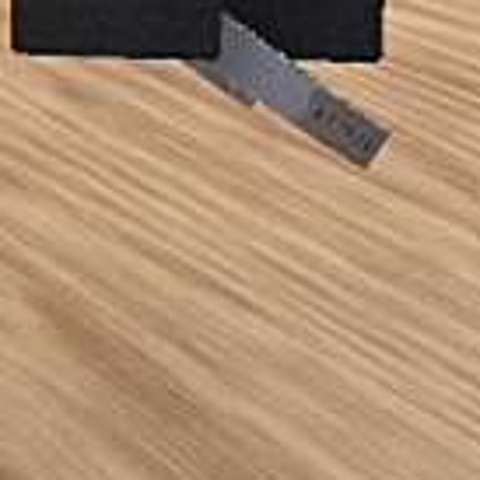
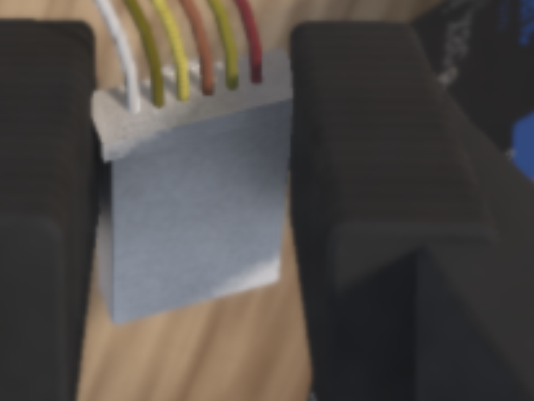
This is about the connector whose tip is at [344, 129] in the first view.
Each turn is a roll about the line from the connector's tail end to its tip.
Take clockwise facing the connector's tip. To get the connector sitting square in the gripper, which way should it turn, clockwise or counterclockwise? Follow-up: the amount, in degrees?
19° counterclockwise
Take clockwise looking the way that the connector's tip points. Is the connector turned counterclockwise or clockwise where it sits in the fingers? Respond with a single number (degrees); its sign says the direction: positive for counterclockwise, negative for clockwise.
19
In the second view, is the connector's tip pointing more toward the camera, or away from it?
Away
